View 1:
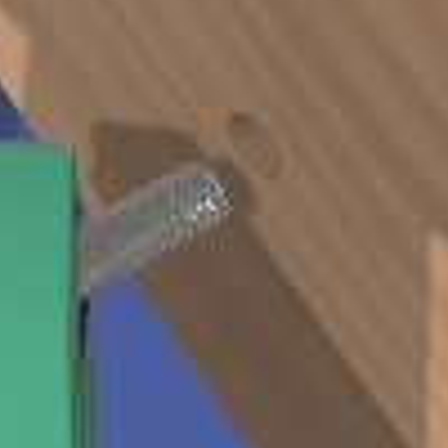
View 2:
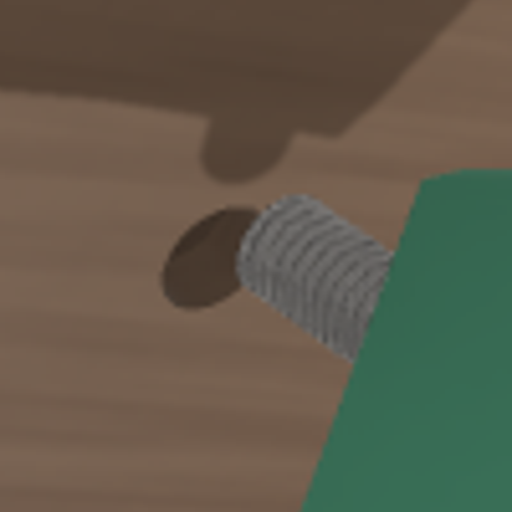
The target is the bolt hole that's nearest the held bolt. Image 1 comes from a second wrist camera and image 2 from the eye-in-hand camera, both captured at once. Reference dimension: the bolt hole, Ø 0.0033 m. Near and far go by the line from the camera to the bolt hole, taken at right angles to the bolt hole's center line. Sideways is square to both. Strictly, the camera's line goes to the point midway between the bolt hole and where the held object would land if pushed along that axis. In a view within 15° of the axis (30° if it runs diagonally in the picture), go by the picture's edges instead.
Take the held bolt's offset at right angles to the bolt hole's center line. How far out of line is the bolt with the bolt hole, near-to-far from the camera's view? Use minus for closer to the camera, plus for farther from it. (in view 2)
-1.3 mm
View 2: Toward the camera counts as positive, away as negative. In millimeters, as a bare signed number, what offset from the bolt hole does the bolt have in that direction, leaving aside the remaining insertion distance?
1.3
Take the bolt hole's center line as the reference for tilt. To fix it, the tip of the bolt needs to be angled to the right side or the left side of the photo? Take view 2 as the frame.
It needs to be angled to the right side.
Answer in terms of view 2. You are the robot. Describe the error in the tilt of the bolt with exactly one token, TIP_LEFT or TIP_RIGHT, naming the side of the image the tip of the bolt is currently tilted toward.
TIP_LEFT
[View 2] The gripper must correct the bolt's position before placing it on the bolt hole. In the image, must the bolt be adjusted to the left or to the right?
To the left
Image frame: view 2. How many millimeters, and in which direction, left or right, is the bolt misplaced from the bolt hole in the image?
1.5 mm, right
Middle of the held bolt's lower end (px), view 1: (209, 189)
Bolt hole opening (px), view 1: (255, 145)
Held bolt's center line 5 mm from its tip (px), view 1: (115, 242)
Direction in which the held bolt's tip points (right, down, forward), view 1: [0.78, -0.38, 0.49]
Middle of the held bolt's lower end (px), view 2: (277, 240)
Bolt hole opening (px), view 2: (216, 258)
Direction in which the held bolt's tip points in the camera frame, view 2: [-0.76, -0.41, 0.50]
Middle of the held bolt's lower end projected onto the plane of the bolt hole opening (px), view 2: (236, 196)
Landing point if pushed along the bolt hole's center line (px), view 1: (242, 164)
